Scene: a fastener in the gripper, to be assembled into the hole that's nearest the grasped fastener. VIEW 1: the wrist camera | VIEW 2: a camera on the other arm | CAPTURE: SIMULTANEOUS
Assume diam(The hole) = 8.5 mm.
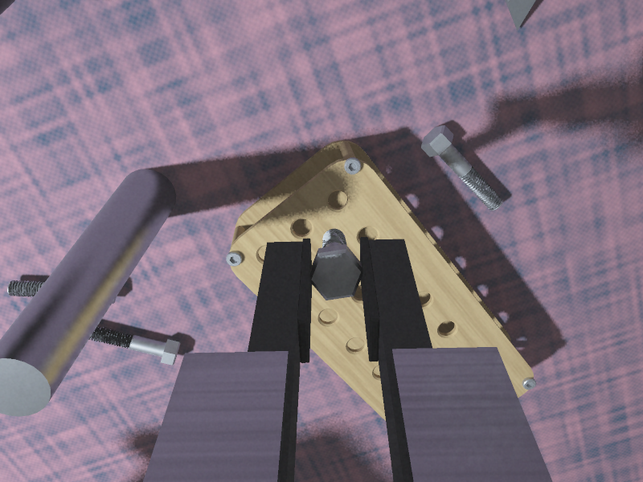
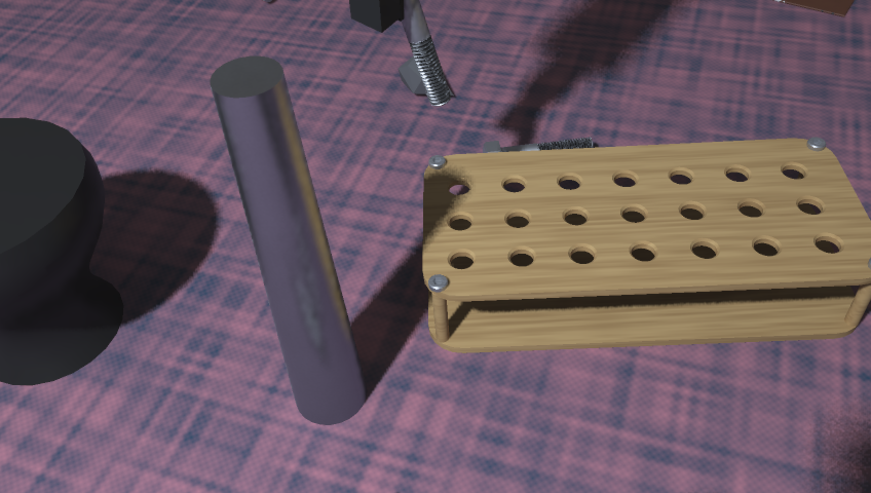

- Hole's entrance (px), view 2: [459, 186]
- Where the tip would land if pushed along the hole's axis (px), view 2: [446, 191]
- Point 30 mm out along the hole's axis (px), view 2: [456, 124]
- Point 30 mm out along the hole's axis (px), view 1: [345, 229]
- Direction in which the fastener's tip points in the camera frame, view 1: [0.01, -0.19, 0.98]
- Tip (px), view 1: [334, 239]
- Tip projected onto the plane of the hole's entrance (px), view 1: [325, 196]
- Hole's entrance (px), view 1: [338, 201]
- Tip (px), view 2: [440, 100]
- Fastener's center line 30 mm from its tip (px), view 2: [414, 23]
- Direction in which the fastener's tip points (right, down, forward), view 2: [0.29, 0.73, 0.62]
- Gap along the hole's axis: 42.5 mm
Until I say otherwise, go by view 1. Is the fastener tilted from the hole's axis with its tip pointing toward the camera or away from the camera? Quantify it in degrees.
Away, 15°
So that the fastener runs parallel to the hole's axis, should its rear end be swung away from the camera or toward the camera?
Away
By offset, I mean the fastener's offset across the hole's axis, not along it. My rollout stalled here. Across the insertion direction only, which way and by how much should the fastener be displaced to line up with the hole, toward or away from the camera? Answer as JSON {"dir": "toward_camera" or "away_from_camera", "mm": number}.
{"dir": "away_from_camera", "mm": 3.1}
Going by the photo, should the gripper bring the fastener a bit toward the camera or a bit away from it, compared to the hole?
A bit away from the camera, 3.1 mm.
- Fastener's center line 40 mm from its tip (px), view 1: [335, 267]
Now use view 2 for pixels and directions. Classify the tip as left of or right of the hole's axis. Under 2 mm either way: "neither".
Left
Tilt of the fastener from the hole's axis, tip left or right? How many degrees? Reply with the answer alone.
Right, 14°
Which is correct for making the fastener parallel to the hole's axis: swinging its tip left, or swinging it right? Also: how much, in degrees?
Left, 14°
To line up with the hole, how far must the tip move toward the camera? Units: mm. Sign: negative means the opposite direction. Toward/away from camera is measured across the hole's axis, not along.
-2.6
